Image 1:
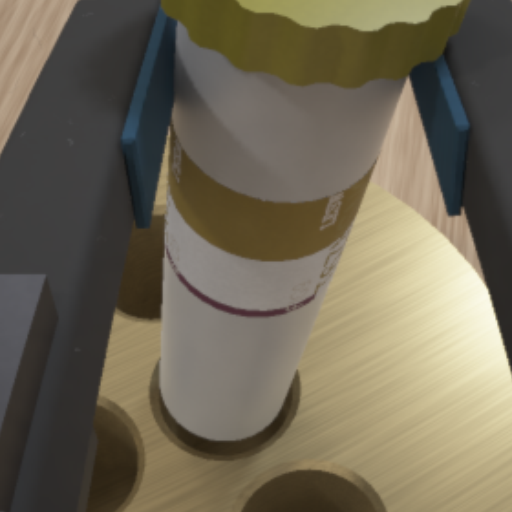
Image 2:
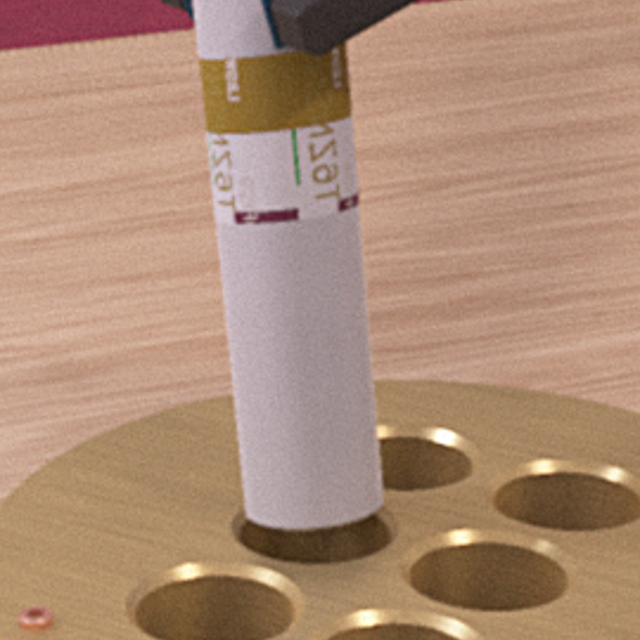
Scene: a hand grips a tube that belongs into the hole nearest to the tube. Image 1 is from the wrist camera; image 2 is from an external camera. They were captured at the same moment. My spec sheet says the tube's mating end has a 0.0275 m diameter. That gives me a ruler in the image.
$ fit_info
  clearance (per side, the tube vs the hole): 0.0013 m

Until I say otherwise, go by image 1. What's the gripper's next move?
Tilt the tube's rear end 10 deg to the left and 3 deg further from the camera, pivoting on its tip. Then push it straight in.
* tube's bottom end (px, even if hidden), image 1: (222, 383)
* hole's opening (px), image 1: (224, 389)
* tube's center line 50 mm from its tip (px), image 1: (246, 272)
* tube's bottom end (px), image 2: (314, 510)
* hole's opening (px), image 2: (314, 525)
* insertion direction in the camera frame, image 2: [0.04, 0.88, 0.47]
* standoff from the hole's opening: 3.4 mm
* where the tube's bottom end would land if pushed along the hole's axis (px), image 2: (314, 525)
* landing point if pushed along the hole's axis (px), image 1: (224, 389)
